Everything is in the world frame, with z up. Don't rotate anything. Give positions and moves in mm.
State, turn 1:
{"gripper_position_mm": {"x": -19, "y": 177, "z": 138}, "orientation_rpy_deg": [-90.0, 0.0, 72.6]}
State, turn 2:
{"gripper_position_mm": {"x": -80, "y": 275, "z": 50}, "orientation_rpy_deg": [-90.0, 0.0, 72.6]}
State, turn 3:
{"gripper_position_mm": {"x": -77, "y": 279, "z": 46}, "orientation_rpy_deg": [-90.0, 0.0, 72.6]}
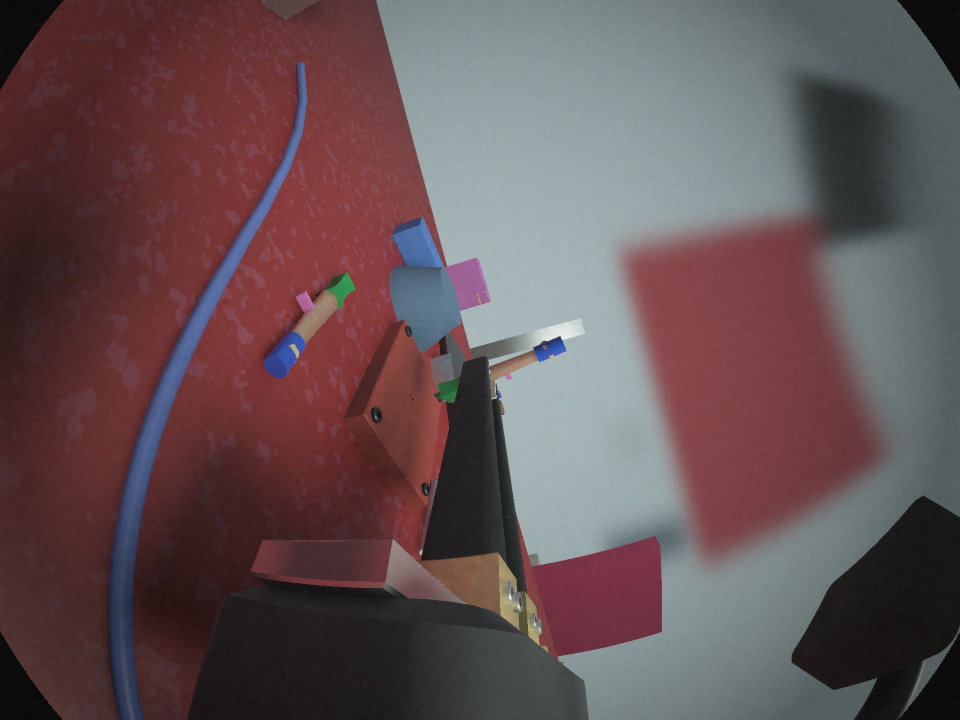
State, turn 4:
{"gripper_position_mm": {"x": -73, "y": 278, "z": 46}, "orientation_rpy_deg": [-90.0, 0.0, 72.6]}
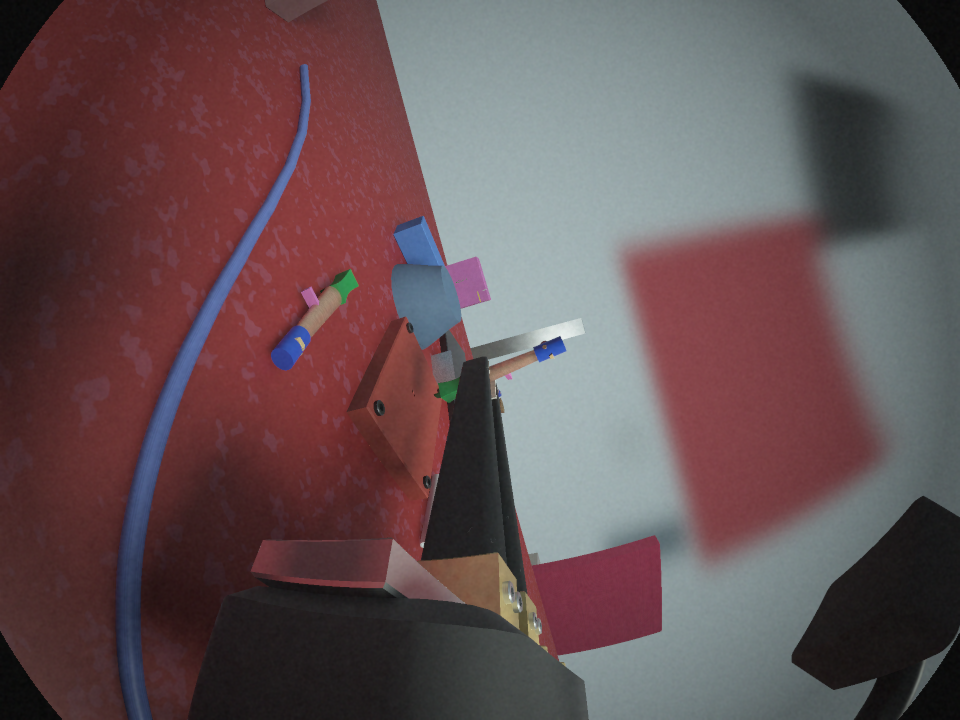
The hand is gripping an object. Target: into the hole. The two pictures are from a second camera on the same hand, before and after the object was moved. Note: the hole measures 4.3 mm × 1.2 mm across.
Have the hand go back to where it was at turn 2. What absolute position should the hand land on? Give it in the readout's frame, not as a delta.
{"x": -80, "y": 275, "z": 50}
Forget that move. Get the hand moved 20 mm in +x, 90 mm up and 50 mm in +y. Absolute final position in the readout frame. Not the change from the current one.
{"x": -53, "y": 328, "z": 136}
